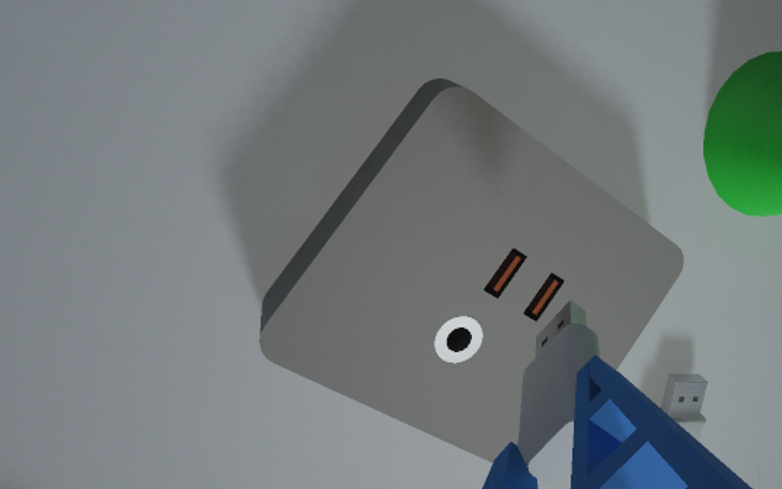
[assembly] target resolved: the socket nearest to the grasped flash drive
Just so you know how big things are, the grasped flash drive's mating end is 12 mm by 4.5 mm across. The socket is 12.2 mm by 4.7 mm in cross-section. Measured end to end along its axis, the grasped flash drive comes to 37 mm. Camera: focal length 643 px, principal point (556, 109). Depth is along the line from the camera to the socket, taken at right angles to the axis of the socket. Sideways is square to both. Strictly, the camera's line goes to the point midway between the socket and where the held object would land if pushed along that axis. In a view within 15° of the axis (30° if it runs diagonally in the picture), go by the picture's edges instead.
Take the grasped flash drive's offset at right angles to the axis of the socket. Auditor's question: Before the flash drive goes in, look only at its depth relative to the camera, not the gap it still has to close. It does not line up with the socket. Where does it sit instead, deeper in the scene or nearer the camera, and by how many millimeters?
Nearer the camera, 4.0 mm
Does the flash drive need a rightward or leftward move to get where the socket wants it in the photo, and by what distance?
Rightward, 1.2 mm
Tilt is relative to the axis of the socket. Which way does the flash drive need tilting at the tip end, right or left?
Left
